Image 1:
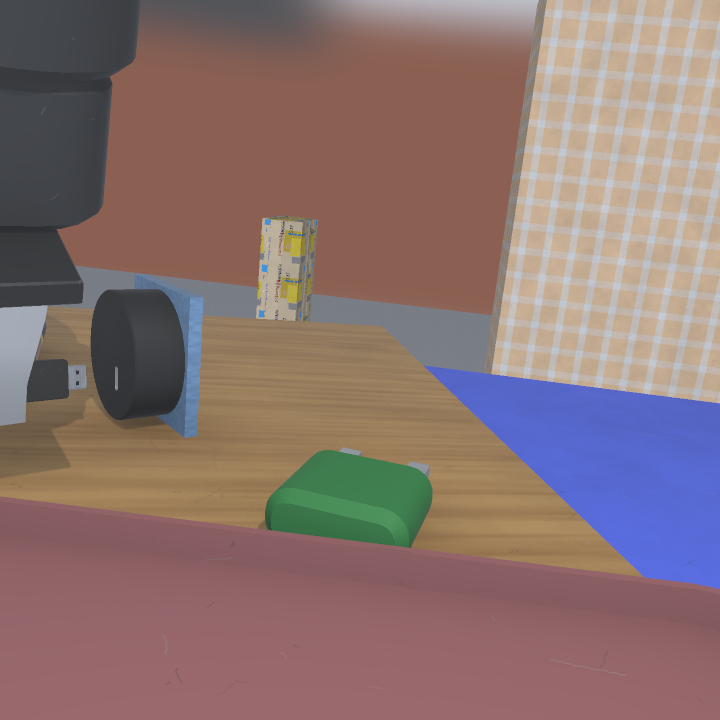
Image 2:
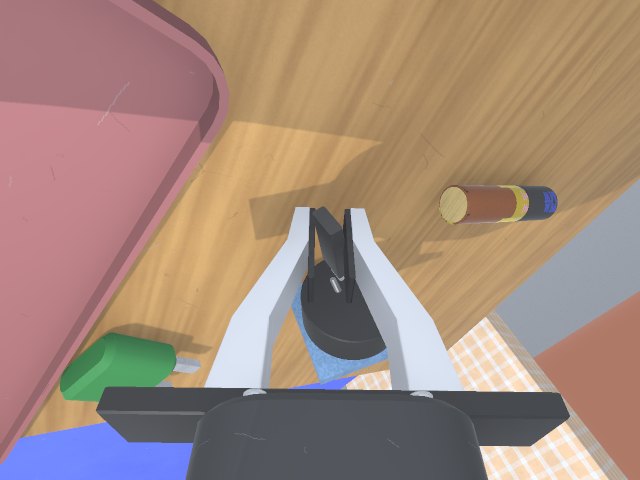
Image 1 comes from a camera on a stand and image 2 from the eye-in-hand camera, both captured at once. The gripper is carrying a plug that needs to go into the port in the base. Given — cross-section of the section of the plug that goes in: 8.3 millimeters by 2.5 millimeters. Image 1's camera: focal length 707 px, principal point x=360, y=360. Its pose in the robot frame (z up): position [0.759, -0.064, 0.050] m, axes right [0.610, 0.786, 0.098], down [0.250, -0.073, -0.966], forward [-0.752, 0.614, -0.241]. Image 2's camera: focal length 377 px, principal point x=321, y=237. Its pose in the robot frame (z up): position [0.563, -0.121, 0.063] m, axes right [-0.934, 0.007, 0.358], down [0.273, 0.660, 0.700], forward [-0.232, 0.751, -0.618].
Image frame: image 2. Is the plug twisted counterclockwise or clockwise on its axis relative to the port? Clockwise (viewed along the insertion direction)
counterclockwise
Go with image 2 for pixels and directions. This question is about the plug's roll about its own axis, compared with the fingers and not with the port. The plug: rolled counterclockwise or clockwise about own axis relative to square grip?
counterclockwise
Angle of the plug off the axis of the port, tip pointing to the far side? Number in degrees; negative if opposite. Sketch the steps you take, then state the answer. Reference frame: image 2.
If it were straight, the plug would be seen about 36° from end-on
It's seen about 30° from end-on
Its tail end leans 36 - 30 = 6° to the near side, so its tip points to the far side
So: 6
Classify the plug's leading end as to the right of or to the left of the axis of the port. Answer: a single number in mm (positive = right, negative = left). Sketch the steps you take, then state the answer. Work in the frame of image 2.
Tip at x=337, y=273, port at x=335, y=284
Gap along the axis ≈ 10.6 mm
Pushed straight in, it lands at x=337, y=287
Its miss has a component of 1.7 px right
Scale that way ≈ 2.23 px/mm
Offset = 1.7 / 2.23 = 0.8 mm
So: 0.8
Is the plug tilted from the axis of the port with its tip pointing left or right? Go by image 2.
right
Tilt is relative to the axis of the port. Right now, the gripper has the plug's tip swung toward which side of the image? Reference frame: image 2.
Right
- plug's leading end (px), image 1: x=85, y=376
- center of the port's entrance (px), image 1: x=116, y=378
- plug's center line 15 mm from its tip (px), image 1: x=40, y=380
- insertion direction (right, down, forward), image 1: [0.79, -0.07, 0.61]
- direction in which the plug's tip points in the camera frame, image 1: [0.67, -0.06, 0.74]
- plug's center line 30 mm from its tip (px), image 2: x=329, y=232
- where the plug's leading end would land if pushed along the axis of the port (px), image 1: x=116, y=374
